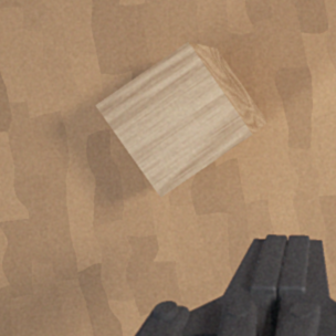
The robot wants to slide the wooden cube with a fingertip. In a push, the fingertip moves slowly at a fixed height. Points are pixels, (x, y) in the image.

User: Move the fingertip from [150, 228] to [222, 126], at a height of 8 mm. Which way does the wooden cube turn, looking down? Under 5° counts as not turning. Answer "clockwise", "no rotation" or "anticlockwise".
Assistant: anticlockwise
